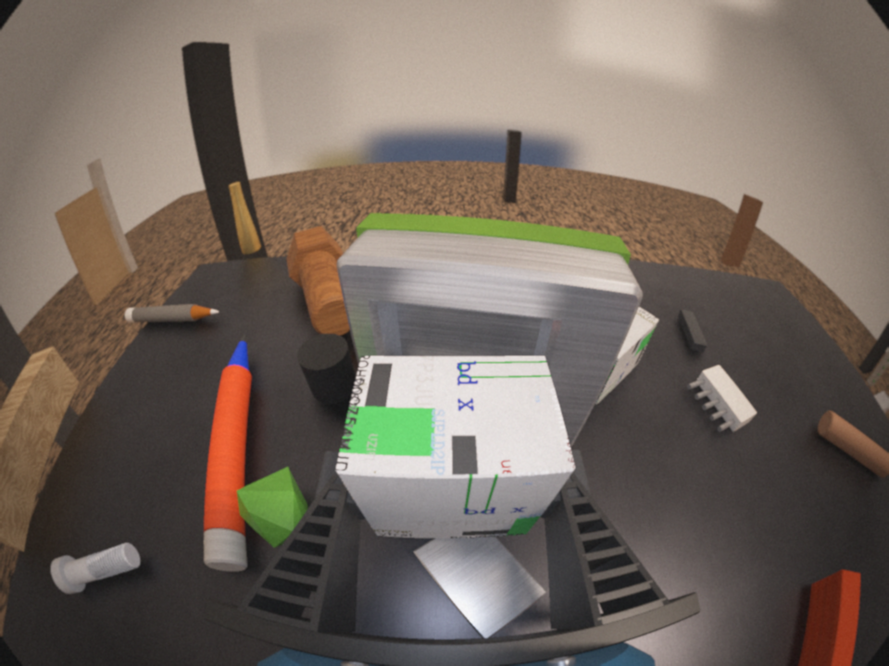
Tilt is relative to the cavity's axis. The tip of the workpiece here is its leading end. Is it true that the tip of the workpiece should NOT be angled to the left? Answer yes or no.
yes

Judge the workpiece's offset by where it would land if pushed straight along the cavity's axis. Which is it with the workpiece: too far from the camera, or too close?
Too far from the camera, 5.4 mm.

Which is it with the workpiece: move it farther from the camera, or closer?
Move it closer to the camera, 5.4 mm.
